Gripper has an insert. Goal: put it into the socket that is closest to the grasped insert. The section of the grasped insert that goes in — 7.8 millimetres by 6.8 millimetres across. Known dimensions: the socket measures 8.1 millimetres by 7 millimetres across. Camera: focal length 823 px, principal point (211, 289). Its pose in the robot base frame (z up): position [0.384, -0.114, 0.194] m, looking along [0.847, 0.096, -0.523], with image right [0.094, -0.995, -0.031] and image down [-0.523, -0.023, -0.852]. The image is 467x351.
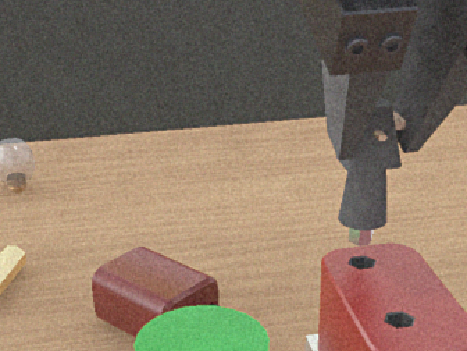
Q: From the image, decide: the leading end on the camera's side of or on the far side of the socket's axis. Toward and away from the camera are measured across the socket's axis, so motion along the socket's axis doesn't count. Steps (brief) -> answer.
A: Leading end at (360, 240), socket at (362, 262)
Gap along the axis ≈ 6.2 mm
Pushed straight in, it lands at (358, 257)
Its miss has a component of 4.2 px away from the camera
Scale that way ≈ 1.59 px/mm
Offset = 4.2 / 1.59 = 2.6 mm
Answer: Far side
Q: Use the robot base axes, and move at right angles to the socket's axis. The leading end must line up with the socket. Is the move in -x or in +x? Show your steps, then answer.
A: Move right ≈ 1.1 mm, along [-0.09, -1.00, 0.00]
Move away from the camera ≈ -2.6 mm, along [1.00, -0.09, 0.00]
x: 1.1 × -0.09 + -2.6 × 1.0 = -2.7 mm
Answer: -x
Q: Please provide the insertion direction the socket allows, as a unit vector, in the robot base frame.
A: [0.00, 0.00, -1.00]
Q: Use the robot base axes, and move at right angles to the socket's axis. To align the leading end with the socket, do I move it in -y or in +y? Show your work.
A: Move right ≈ 1.1 mm, along [-0.09, -1.00, 0.00]
Move away from the camera ≈ -2.6 mm, along [1.00, -0.09, 0.00]
y: 1.1 × -1.0 + -2.6 × -0.09 = -0.9 mm
Answer: -y
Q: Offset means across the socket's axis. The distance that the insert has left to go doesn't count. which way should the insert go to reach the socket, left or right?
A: right
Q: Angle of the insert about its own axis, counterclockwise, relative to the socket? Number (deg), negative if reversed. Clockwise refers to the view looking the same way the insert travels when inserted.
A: 2
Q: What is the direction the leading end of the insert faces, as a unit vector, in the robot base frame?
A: [0.02, 0.03, -1.00]
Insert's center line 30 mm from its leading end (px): (369, 148)
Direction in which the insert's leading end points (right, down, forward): [0.01, 0.84, 0.54]
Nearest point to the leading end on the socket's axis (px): (363, 244)
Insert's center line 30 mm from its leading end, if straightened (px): (366, 147)
